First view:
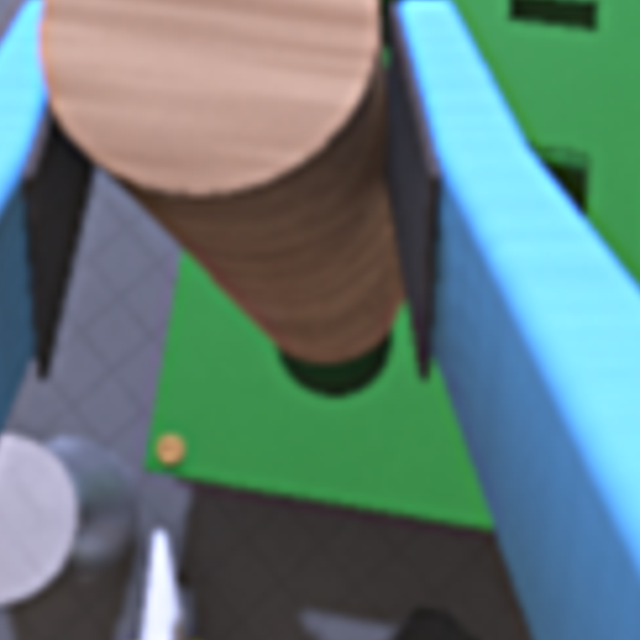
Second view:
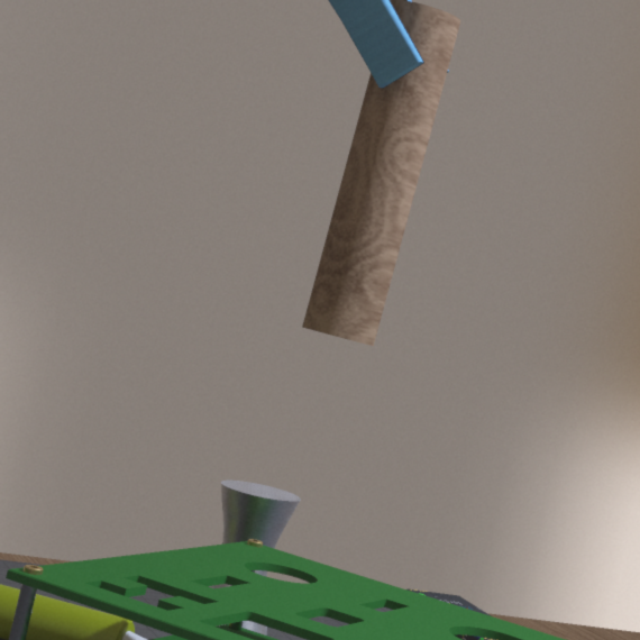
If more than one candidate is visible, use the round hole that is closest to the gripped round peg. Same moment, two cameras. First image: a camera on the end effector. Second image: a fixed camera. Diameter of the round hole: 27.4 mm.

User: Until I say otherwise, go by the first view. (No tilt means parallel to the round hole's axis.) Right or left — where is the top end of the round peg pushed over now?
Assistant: It is pushed over to the left.
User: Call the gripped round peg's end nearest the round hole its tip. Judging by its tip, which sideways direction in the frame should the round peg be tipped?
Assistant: Left
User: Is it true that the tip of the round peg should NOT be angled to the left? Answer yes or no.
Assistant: no
